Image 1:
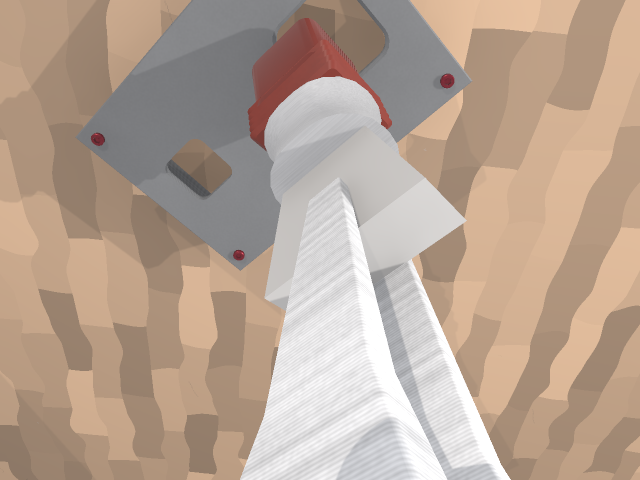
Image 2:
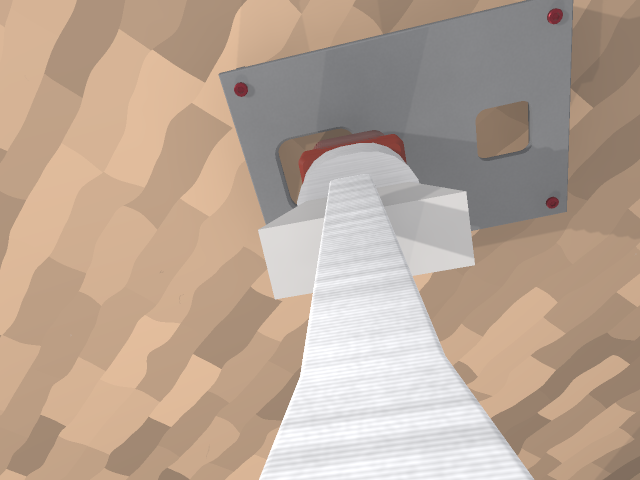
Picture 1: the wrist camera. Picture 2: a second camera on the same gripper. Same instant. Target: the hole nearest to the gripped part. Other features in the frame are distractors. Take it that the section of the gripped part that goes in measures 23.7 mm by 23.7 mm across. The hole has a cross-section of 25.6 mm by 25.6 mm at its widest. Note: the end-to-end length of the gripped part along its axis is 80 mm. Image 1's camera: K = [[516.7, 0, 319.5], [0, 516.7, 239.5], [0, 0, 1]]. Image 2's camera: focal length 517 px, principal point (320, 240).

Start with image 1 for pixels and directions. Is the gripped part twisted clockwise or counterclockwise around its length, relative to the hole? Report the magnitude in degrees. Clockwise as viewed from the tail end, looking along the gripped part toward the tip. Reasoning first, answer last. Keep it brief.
Across its tip, its midline runs from (276, 95) to (332, 42)
Matched to the hole, that would run from (276, 96) to (332, 41)
So it's rolled about 1° clockwise
=> clockwise, 1°

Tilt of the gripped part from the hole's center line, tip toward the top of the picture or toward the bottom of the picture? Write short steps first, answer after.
Tip at (303, 69)
50 mm back along its center line: (333, 166)
If it were straight, that would be at (292, 131)
The difference has a component of 37.5 px toward the bottom of the picture
At about 4.36 px/mm, that's 37.5 / 4.36 = 8.6 mm
Its tail end leans asin(8.6 / 50) = 10° that way, so its tip points toward the top of the picture
=> up

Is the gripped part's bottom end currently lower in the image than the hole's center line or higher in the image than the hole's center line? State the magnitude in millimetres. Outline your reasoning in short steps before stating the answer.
Tip at (303, 69), hole at (330, 42)
Gap along the axis ≈ 4.5 mm
Pushed straight in, it lands at (304, 65)
Its miss has a component of 24.0 px toward the bottom of the picture
Scale that way ≈ 3.52 px/mm
Offset = 24.0 / 3.52 = 6.8 mm
=> lower, 6.8 mm

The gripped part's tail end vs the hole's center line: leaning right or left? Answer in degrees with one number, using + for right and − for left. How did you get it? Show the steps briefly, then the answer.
Tip at (303, 69)
50 mm back along its center line: (333, 166)
If it were straight, that would be at (292, 131)
The difference has a component of 40.7 px right
At about 4.65 px/mm, that's 40.7 / 4.65 = 8.8 mm
Its tail end leans asin(8.8 / 50) = 10° that way, so its tip points left
=> +10
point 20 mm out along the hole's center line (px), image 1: (330, 58)
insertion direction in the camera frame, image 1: [0.02, -0.54, 0.84]
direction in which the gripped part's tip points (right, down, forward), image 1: [-0.15, -0.67, 0.73]
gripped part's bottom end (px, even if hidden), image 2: (354, 171)
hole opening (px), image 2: (321, 171)
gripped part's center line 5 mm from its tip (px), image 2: (354, 173)
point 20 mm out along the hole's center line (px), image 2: (324, 198)
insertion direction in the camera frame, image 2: [-0.03, -0.51, 0.86]
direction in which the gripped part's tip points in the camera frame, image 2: [0.03, -0.29, 0.96]
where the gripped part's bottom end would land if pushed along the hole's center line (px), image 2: (352, 165)
